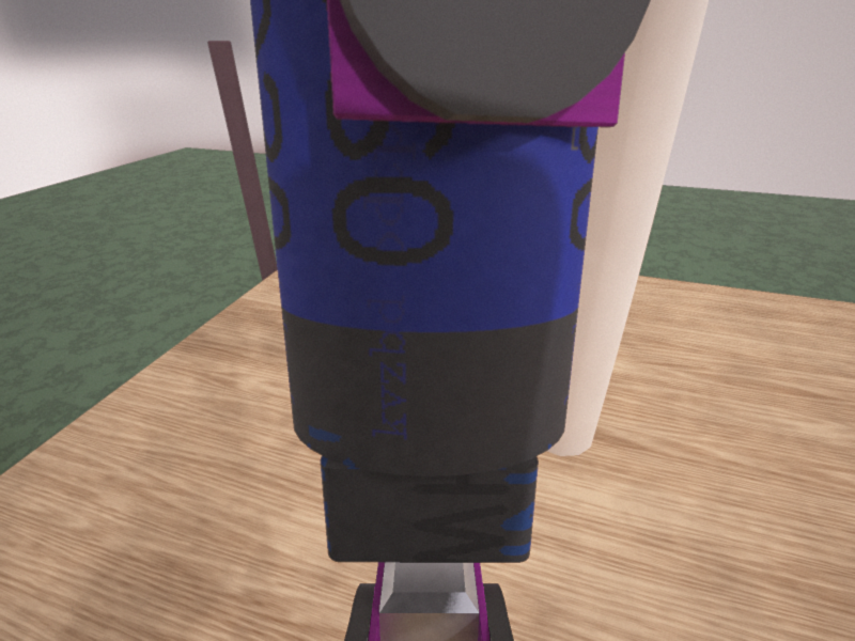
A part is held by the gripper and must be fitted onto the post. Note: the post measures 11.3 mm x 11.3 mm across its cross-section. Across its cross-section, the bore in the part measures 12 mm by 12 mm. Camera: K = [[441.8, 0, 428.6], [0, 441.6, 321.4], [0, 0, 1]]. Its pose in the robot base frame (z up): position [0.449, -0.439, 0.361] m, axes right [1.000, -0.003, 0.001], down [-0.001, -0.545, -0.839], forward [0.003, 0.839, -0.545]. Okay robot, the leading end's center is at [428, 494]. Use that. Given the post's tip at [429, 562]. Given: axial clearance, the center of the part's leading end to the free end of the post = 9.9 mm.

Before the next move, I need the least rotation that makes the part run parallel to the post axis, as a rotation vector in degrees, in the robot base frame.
[0, 0, 0]
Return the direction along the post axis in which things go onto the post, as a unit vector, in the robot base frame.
[0.00, -0.27, -0.96]
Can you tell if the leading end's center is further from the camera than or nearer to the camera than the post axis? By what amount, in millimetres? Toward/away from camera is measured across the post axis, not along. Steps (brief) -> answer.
Leading end at [428, 494], post at [429, 562]
Gap along the axis ≈ 9.9 mm
Pushed straight on, it lands at [428, 561]
Its miss has a component of 1.1 px further from the camera
Scale that way ≈ 6.54 px/mm
Offset = 1.1 / 6.54 = 0.2 mm
Answer: further, 0.2 mm
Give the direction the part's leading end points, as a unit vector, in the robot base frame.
[0.00, -0.26, -0.96]
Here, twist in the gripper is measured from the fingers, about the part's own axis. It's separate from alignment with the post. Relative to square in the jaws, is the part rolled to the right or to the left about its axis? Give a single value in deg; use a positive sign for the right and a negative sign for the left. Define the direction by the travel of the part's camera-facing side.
-14
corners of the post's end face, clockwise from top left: [397, 536], [460, 536], [465, 592], [392, 592]
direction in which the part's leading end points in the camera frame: [0.00, 0.95, 0.30]
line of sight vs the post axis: 44°
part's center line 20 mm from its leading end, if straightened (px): [428, 334]
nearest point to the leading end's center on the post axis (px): [429, 495]
